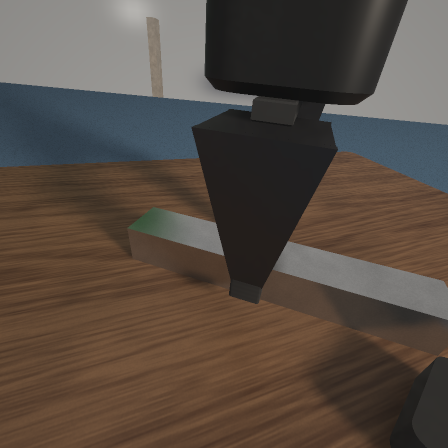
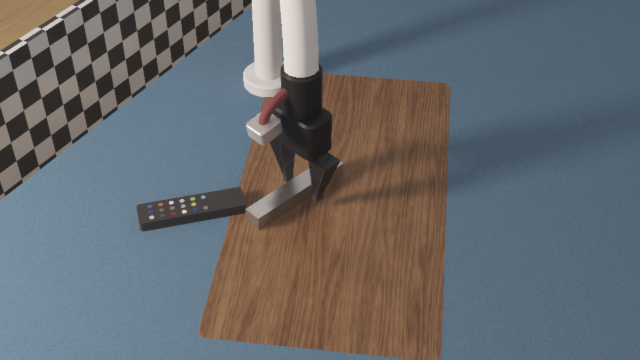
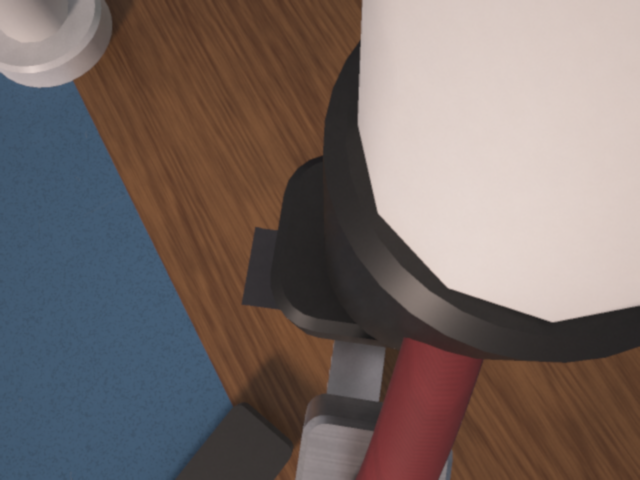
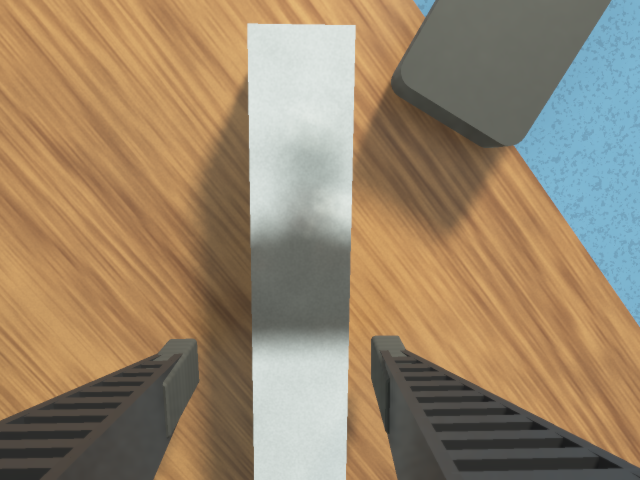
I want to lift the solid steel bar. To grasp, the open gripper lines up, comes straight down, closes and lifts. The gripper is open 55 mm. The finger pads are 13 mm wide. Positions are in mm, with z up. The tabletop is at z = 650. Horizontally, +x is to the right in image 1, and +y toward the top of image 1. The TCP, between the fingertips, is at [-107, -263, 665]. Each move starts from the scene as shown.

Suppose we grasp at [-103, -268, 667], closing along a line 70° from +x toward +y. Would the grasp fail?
No

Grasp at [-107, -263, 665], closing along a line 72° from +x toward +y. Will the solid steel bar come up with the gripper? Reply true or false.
true

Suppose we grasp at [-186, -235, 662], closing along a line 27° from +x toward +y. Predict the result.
It slips out as the fingers close.

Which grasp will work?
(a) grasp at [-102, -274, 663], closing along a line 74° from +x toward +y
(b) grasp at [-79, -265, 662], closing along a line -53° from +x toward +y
(a)

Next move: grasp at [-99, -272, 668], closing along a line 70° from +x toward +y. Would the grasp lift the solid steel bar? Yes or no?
Yes

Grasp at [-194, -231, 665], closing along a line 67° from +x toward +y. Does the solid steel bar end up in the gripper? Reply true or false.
false
